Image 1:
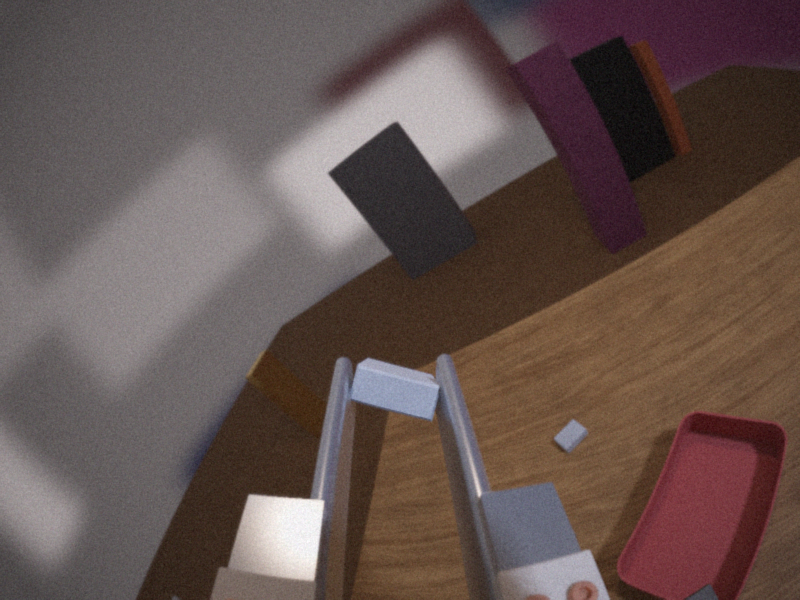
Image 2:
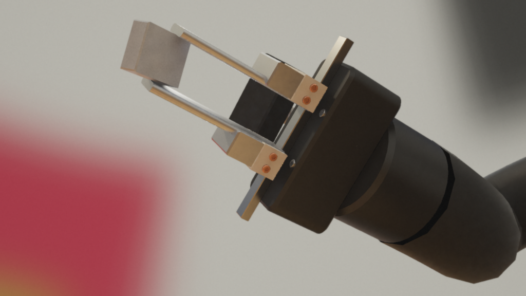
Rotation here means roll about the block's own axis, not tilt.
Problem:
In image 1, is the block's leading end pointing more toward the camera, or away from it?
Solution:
Away
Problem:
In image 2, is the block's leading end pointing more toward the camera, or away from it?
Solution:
Toward
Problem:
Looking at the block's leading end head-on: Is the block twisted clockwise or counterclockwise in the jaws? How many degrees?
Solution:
16.6° counterclockwise
